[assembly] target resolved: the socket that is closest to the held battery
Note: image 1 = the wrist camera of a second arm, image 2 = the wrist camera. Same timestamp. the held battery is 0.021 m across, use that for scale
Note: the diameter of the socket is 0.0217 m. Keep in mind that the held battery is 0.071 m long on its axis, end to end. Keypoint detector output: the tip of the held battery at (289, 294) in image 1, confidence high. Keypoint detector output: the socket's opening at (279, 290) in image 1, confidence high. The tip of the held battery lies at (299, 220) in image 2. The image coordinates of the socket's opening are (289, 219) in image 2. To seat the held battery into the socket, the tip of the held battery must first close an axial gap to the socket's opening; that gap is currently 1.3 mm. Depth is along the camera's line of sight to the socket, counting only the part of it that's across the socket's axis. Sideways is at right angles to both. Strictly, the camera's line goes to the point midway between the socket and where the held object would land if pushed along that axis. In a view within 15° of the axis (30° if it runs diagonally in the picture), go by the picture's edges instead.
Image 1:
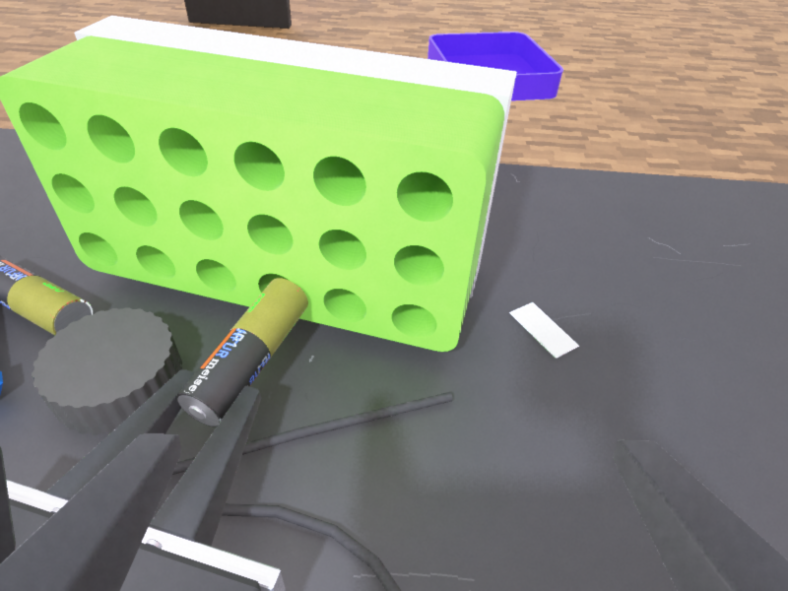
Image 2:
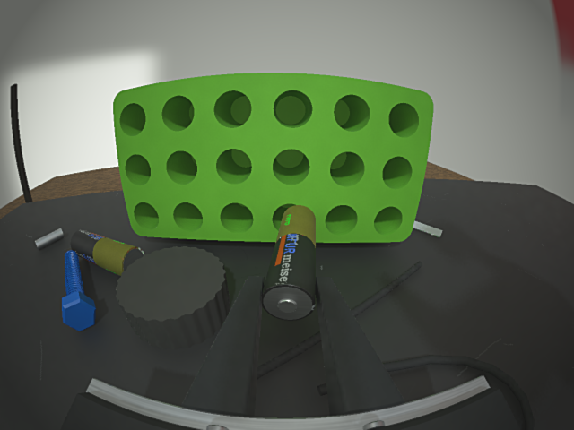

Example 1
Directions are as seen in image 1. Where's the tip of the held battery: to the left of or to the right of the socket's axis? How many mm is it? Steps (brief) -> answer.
Tip at (289, 294), socket at (279, 290)
Gap along the axis ≈ 1.3 mm
Pushed straight in, it lands at (290, 292)
Its miss has a component of 10.7 px right
Scale that way ≈ 2.11 px/mm
Offset = 10.7 / 2.11 = 5.1 mm
Answer: Right, 5.1 mm
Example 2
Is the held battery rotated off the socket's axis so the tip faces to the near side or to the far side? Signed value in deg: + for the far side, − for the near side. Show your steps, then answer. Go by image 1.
Tip at (289, 294)
50 mm back along its center line: (228, 373)
If it were straight, that would be at (239, 374)
The difference has a component of 5.4 px to the far side
At about 1.23 px/mm, that's 5.4 / 1.23 = 4.4 mm
Its tail end leans asin(4.4 / 50) = 5° that way, so its tip points to the near side
Answer: -5
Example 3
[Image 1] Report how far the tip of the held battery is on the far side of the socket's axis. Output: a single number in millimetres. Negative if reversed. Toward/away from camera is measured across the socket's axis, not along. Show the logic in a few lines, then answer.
Image 1: tip at (289, 294), socket at (279, 290)
Image 2: tip at (299, 220), socket at (289, 219)
Let g be the gap along the axis, d the offset away from image 1's camera, and s the offset to the right in image 1
s ≈ 5.1 mm
In image 1 it looks -1.1 mm out along the axis: 0.77 g + 0.63 d - 0.01 s = -1.1
In image 2 it looks 6.0 mm across the axis (right is positive): -0.54 d + 0.84 s = 6.0
Solving: g = 1.2 mm, d = -3.2 mm
Answer: -3.2
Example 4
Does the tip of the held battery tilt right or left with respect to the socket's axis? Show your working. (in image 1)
Tip at (289, 294)
50 mm back along its center line: (228, 373)
If it were straight, that would be at (239, 374)
The difference has a component of 10.3 px left
At about 2.44 px/mm, that's 10.3 / 2.44 = 4.2 mm
Its tail end leans asin(4.2 / 50) = 5° that way, so its tip points right
Answer: Right
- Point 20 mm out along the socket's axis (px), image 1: (260, 319)
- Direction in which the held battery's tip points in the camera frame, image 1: [0.38, -0.66, 0.65]
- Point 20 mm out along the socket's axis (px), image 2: (290, 235)
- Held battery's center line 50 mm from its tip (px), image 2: (292, 271)
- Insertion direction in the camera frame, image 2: [-0.01, -0.41, 0.91]
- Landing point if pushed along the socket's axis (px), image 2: (298, 219)
